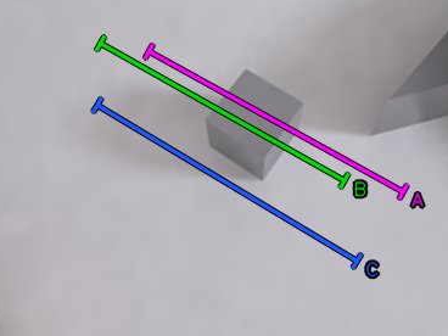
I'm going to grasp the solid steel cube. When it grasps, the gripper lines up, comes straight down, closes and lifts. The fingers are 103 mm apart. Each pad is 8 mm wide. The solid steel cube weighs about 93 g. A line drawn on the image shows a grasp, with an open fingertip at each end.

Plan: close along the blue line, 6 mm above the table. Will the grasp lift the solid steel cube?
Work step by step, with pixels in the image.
Open fingertips: (97, 105) and (357, 261)
Way in: clear.
Between the pads: nothing. They close 5 mm to the side of it.
Answer: No.
